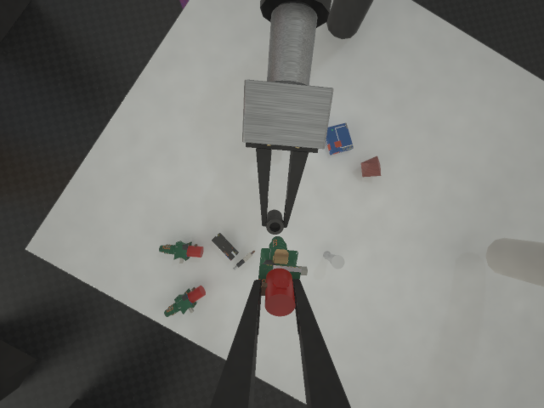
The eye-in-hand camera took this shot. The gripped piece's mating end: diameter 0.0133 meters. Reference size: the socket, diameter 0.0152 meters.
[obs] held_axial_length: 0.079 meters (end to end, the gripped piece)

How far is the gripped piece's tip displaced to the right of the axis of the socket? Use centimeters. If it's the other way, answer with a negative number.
0.19

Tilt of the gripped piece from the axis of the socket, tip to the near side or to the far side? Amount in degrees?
0.4° to the near side

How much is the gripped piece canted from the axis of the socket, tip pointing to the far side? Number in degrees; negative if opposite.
-0.4

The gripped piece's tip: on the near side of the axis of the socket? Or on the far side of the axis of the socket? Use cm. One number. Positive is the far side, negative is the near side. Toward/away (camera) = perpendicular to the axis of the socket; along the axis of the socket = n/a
-1.87

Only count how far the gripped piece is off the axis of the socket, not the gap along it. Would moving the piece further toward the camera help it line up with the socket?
No

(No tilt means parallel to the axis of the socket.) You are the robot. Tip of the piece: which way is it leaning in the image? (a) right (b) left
a
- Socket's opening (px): (275, 227)
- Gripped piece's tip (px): (277, 241)
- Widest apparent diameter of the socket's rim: 11 px
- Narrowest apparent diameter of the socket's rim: 10 px
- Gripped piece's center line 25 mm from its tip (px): (278, 256)
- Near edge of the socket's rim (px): (274, 222)
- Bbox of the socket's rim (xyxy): [269, 222, 280, 231]
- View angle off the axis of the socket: 28.9°
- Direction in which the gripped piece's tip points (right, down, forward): [0.01, -0.38, 0.92]
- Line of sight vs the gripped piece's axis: 33.3°

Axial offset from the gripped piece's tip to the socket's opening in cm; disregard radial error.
Unclear from this far: probably 4.60 to 7.50 cm. A closer look would help.
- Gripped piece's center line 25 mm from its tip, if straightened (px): (279, 256)
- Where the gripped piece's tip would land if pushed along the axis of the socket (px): (275, 214)
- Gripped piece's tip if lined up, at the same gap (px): (277, 256)
